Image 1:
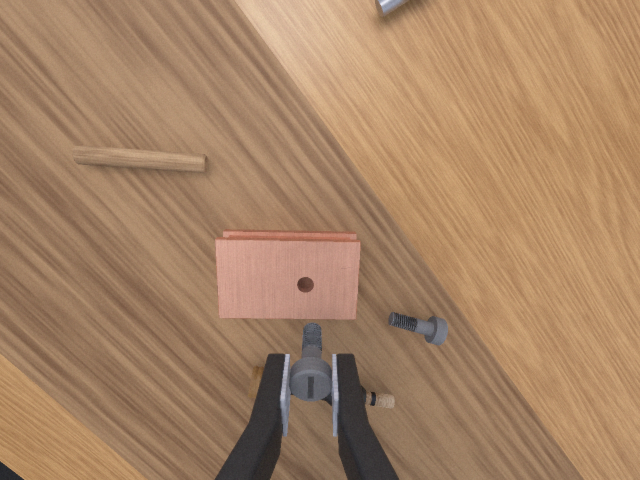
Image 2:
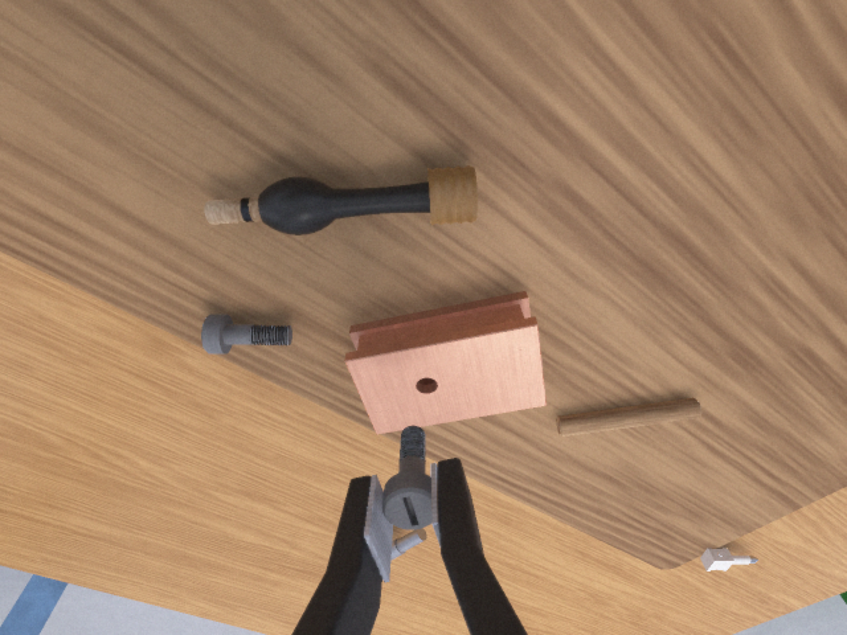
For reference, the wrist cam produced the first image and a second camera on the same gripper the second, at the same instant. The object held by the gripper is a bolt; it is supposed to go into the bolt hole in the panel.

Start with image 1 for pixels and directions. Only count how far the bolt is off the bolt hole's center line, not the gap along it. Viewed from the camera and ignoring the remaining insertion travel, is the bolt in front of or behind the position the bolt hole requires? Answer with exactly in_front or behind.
behind
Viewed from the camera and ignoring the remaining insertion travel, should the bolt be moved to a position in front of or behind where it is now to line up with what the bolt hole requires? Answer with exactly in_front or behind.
in_front
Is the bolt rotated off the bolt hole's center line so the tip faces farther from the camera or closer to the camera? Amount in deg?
10° closer
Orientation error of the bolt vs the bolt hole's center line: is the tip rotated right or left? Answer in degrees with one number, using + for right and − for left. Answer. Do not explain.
+1
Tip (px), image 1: (312, 329)
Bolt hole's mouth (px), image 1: (305, 284)
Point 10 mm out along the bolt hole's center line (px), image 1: (305, 292)
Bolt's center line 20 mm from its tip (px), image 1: (311, 364)
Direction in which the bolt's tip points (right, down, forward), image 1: [0.00, -0.43, 0.90]
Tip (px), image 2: (413, 434)
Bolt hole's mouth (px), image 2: (426, 385)
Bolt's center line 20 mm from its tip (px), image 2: (411, 481)
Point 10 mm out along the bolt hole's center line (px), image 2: (427, 405)
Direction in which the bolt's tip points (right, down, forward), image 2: [0.00, -0.43, 0.90]
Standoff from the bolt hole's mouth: 2.96 cm
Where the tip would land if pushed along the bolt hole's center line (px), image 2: (412, 372)
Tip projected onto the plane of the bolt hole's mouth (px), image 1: (312, 300)
